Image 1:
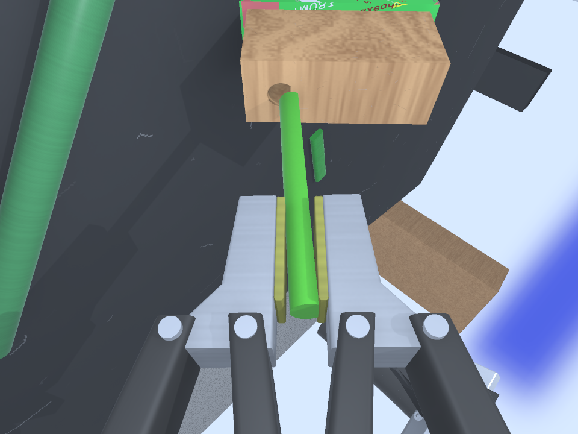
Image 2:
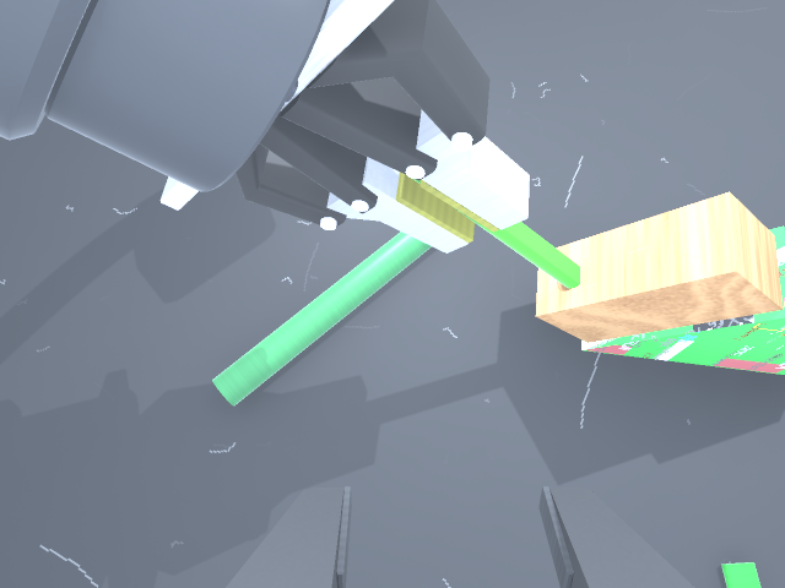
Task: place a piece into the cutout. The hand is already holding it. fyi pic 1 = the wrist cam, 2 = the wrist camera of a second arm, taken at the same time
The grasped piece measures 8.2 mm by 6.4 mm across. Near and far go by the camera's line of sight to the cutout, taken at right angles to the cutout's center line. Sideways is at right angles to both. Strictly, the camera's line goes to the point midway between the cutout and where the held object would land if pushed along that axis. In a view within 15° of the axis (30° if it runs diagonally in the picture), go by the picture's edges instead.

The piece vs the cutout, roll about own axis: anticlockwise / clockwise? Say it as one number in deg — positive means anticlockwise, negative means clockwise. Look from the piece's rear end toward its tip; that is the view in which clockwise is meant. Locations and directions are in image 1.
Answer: 3
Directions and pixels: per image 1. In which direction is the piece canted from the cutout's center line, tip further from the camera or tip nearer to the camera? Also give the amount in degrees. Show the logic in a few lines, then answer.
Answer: If it were straight, the piece would be seen about 39° from end-on
It's seen about 37° from end-on
Its rear end leans 39 - 37 = 2° nearer to the camera, so its tip points further from the camera
=> 2° further
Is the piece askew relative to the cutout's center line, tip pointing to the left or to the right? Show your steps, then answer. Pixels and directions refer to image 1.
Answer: Tip at (291, 101)
50 mm back along its center line: (300, 221)
If it were straight, that would be at (290, 225)
The difference has a component of 9.8 px to the right
At about 3.81 px/mm, that's 9.8 / 3.81 = 2.6 mm
Its rear end leans asin(2.6 / 50) = 3° that way, so its tip points to the left
=> Left
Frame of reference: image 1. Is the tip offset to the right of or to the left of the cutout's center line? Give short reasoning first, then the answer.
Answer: Tip at (291, 101), cutout at (281, 95)
Gap along the axis ≈ 1.5 mm
Pushed straight in, it lands at (291, 99)
Its miss has a component of 10.2 px to the right
Scale that way ≈ 2.95 px/mm
Offset = 10.2 / 2.95 = 3.5 mm
=> Right
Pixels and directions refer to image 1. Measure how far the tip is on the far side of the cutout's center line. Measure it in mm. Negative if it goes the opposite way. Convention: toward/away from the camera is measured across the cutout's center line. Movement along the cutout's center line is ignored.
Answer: 1.3
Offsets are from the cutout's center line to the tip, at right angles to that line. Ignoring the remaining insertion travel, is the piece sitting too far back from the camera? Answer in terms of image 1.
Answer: Yes.
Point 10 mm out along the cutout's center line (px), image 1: (280, 115)
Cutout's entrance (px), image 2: (567, 277)
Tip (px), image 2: (573, 277)
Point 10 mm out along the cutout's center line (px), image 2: (549, 266)
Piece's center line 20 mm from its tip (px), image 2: (538, 251)
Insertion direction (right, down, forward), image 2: [0.77, 0.34, 0.55]
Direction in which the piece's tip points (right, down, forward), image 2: [0.73, 0.38, 0.57]
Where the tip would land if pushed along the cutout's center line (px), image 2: (576, 278)
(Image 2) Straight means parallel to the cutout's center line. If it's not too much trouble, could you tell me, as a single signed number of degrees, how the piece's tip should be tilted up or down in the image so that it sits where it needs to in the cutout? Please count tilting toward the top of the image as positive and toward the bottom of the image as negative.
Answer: +3°
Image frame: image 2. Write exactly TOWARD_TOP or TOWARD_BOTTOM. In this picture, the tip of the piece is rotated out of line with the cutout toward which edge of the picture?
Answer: TOWARD_BOTTOM
